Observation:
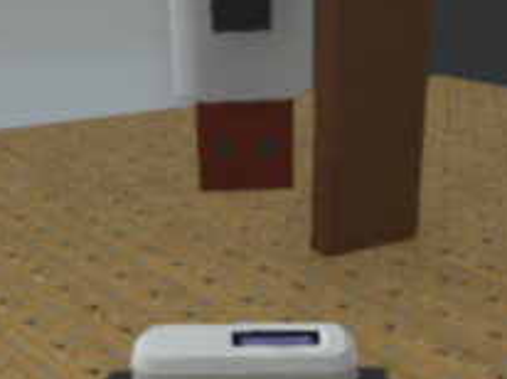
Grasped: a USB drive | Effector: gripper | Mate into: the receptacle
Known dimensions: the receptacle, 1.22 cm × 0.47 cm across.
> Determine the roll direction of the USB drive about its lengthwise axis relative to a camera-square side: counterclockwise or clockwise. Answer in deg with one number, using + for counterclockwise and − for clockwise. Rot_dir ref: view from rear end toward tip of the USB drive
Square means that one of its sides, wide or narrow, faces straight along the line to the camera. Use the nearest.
1

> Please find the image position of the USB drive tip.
(246, 185)

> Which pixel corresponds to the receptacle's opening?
(276, 338)

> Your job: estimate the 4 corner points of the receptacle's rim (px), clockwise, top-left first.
(231, 330), (319, 329), (321, 345), (231, 346)

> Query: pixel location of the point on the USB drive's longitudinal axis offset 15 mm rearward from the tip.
(243, 67)

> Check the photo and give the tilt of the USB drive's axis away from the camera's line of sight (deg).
70°

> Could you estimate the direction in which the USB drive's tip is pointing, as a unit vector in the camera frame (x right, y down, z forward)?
[0.04, 0.88, 0.48]

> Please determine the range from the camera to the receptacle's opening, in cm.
14.1 cm

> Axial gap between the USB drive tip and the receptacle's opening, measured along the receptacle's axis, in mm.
22 mm

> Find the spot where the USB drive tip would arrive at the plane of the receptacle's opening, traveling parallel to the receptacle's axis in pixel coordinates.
(248, 338)

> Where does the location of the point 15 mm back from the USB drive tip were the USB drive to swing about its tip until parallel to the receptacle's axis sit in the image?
(245, 67)
